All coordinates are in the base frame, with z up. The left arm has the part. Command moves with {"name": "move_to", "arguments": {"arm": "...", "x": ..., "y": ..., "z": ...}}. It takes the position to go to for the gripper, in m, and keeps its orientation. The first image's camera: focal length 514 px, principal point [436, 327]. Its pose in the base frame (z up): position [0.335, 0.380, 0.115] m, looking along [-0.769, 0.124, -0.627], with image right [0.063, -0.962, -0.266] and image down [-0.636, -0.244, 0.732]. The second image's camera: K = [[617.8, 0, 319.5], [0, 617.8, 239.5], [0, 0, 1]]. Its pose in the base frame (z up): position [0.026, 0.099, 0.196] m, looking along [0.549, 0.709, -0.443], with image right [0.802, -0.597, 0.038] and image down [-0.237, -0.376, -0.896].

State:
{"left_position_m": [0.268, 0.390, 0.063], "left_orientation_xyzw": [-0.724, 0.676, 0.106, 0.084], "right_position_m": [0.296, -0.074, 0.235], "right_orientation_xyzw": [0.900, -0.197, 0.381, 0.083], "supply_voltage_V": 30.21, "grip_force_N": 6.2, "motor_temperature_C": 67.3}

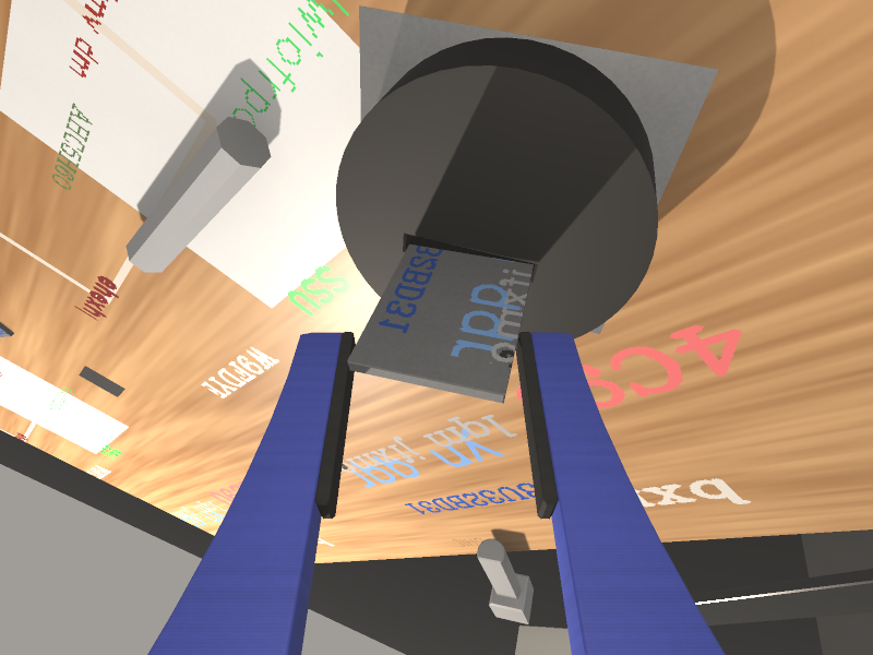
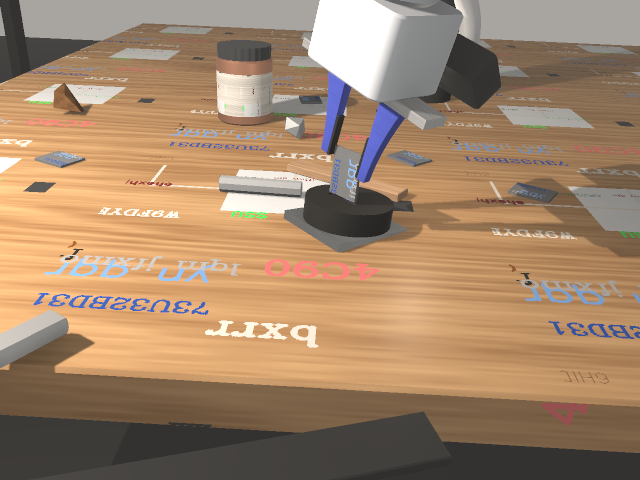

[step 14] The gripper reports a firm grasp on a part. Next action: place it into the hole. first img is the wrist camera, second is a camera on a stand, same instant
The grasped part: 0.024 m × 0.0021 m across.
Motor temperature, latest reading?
67.3 C
